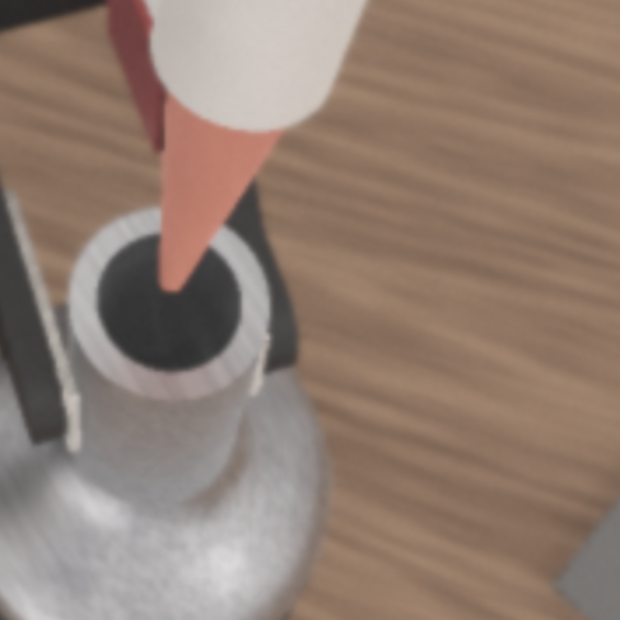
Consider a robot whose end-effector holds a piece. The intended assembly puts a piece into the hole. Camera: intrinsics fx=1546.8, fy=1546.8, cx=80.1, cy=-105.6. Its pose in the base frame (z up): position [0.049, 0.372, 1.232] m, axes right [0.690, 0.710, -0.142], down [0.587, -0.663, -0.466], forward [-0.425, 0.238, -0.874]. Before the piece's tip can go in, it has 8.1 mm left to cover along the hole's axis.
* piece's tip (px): (170, 280)
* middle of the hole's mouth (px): (169, 300)
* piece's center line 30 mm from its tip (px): (247, 37)
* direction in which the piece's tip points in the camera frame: [-0.11, 0.67, 0.74]
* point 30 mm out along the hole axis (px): (199, 116)
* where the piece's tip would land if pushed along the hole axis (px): (164, 321)
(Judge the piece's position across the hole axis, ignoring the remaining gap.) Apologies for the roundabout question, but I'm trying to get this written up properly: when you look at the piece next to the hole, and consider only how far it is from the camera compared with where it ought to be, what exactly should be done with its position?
Move it farther from the camera
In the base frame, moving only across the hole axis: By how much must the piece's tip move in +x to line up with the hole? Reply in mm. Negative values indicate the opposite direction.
-0.9
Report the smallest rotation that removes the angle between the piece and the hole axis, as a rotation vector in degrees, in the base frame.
[8, 0, 0]
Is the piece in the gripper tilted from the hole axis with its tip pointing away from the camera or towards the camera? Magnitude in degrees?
towards, 6°
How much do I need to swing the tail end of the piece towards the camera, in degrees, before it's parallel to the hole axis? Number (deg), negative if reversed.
+6
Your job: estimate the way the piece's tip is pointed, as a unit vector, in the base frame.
[0.00, -0.35, -0.94]
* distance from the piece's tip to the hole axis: 1.8 mm
